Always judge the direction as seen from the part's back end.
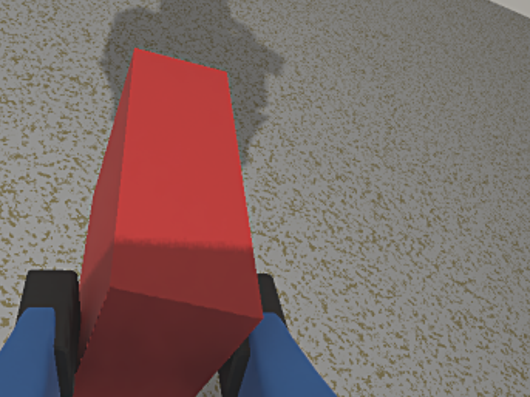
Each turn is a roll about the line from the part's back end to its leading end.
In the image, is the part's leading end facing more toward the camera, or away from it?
Away
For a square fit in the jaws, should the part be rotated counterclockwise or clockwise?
Counterclockwise
